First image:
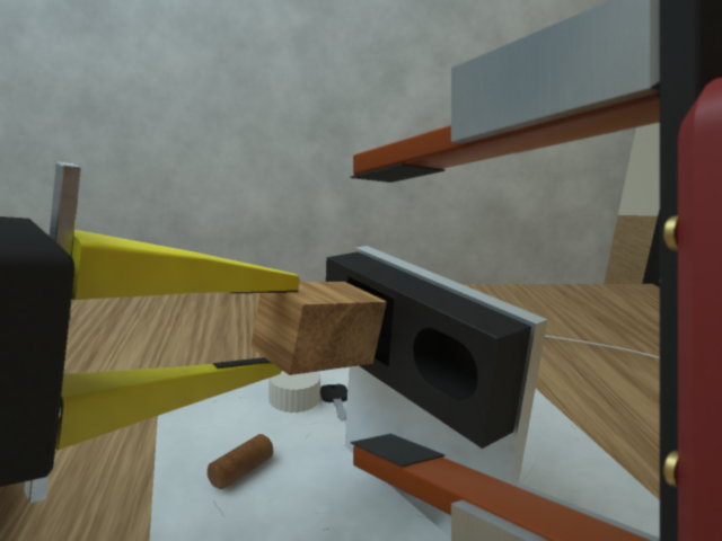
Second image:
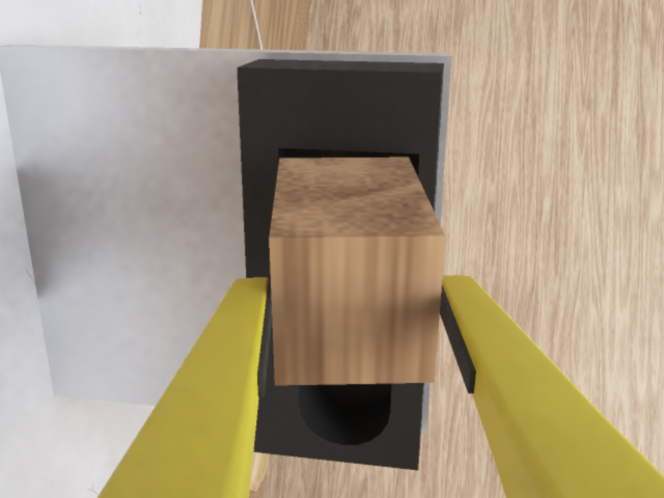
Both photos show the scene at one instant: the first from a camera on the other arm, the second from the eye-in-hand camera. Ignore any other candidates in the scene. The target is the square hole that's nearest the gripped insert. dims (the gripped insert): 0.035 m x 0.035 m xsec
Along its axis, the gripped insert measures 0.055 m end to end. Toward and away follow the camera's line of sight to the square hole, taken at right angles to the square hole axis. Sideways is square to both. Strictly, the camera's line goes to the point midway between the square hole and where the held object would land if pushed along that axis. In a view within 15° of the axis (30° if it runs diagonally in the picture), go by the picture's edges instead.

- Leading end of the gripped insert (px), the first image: x=358, y=321
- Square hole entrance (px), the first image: x=367, y=320
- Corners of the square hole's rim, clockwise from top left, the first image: x=347, y=276, x=394, y=298, x=388, y=367, x=344, y=339
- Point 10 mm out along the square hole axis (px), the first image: x=353, y=324
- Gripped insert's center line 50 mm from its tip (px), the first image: x=283, y=326
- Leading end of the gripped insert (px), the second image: x=343, y=217
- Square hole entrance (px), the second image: x=346, y=218
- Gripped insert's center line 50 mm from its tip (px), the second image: x=354, y=303
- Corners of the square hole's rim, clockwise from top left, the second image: x=278, y=147, x=419, y=153, x=412, y=286, x=281, y=277
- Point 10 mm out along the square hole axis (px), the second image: x=341, y=230
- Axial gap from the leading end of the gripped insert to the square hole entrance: 5.3 mm
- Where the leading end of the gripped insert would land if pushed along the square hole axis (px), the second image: x=346, y=212
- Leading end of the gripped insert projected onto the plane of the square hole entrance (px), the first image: x=365, y=319
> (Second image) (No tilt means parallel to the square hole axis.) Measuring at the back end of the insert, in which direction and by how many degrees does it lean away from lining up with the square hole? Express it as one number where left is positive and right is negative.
-12°
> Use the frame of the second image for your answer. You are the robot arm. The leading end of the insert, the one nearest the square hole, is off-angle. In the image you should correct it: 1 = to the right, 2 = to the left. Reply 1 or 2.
1
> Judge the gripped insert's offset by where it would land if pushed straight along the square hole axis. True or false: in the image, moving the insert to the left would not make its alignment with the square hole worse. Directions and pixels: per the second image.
False
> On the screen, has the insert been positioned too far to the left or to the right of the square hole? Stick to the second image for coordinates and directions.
It has been positioned too far to the left.
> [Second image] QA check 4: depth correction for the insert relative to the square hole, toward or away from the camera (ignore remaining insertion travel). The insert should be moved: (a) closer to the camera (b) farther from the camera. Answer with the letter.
b
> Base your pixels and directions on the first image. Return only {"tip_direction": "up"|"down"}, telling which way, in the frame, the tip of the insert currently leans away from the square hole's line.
{"tip_direction": "down"}
